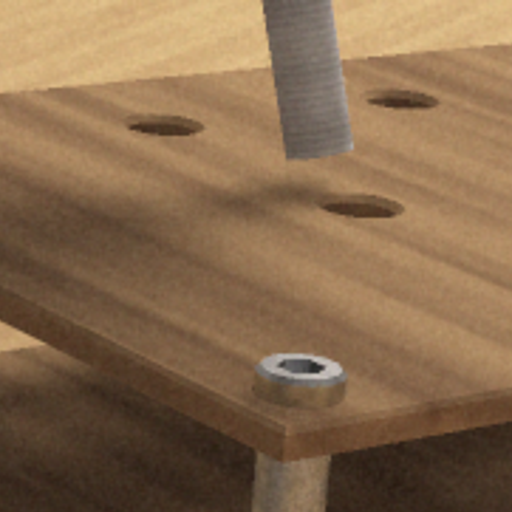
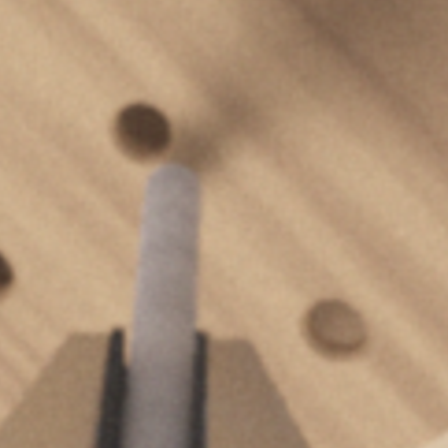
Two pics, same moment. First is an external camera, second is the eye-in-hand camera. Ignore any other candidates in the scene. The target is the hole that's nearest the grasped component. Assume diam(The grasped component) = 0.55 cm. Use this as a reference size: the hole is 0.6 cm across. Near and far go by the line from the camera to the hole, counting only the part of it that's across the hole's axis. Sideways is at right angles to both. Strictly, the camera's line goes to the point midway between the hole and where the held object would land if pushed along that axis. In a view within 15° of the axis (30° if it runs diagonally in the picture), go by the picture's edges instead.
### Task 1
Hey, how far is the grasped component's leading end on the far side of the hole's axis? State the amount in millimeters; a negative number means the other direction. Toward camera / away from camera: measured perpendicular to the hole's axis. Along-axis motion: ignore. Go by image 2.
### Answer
1.4

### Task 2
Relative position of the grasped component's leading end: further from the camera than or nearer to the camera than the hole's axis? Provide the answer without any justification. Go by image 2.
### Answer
further

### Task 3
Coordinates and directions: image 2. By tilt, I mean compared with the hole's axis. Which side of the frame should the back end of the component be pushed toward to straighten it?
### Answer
Left

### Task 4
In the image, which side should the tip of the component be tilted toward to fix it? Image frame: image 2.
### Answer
Right

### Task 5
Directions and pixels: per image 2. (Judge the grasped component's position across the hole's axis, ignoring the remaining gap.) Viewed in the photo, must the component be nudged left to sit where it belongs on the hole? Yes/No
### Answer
Yes

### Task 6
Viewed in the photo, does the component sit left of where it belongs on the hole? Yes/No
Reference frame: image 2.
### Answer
No
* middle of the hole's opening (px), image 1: [360, 205]
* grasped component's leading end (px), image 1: [319, 153]
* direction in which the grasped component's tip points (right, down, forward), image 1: [0.15, 0.95, 0.26]
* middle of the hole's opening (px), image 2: [141, 132]
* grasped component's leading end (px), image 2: [173, 188]
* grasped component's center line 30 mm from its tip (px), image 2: [157, 423]
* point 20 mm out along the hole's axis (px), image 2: [69, 239]
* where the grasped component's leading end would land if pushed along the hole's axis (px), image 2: [181, 174]
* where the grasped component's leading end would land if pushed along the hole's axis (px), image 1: [316, 187]

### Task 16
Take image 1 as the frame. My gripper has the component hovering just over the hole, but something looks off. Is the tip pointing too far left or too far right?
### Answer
Too far right.

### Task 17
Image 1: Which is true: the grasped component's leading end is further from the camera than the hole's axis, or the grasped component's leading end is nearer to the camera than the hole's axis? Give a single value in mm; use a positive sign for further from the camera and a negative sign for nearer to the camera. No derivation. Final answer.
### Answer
4.3

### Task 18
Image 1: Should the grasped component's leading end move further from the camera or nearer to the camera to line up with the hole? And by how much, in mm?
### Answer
nearer, 4.3 mm
